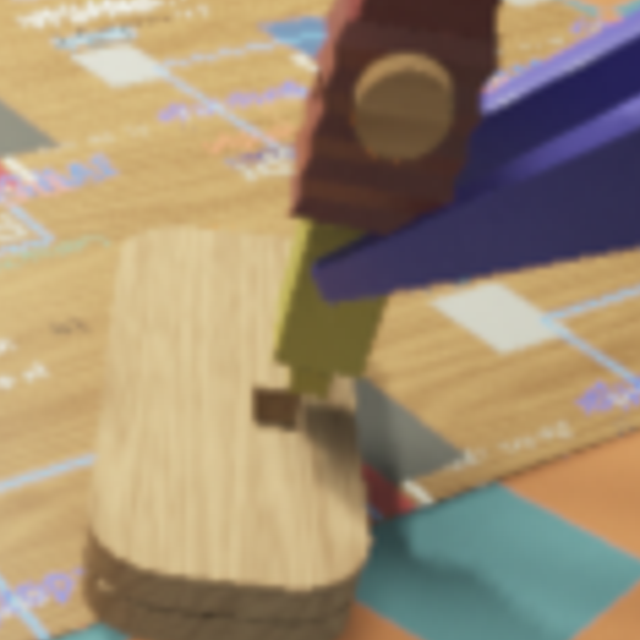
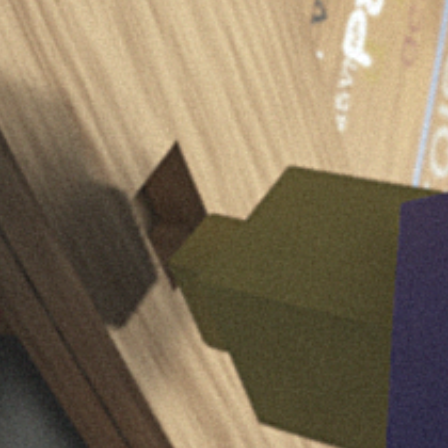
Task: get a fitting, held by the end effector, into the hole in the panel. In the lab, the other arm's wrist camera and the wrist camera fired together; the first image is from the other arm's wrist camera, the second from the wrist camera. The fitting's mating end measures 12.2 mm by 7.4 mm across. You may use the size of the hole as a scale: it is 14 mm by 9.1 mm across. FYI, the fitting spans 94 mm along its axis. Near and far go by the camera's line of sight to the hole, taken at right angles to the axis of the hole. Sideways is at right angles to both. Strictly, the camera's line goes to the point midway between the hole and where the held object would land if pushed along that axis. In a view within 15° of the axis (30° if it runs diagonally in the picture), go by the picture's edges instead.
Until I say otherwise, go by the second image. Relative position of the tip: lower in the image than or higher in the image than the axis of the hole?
lower

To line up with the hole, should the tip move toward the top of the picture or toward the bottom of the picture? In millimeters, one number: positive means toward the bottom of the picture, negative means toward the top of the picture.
-5.5
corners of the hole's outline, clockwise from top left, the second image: x=176, y=138, x=216, y=232, x=174, y=293, x=129, y=200
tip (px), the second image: x=205, y=279
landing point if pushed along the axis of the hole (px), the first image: x=301, y=401
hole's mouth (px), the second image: x=175, y=217

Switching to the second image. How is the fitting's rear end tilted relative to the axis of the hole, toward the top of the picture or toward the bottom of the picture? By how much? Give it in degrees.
1.3° down
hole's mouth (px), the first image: x=277, y=408

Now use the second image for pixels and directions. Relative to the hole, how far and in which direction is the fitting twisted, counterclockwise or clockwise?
It's twisted 3.2° clockwise.

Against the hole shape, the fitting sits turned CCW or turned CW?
CW
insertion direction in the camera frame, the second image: [-0.83, -0.03, 0.55]
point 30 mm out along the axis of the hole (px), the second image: x=447, y=269
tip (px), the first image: x=307, y=377
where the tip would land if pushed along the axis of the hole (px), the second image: x=163, y=269

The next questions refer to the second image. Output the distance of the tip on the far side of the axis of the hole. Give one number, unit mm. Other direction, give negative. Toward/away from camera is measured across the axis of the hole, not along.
0.0

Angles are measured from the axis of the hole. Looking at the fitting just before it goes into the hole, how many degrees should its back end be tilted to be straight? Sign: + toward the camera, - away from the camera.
-3.4°

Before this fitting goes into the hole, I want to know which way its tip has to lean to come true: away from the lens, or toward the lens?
Toward the lens
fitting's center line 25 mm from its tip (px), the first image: x=342, y=257
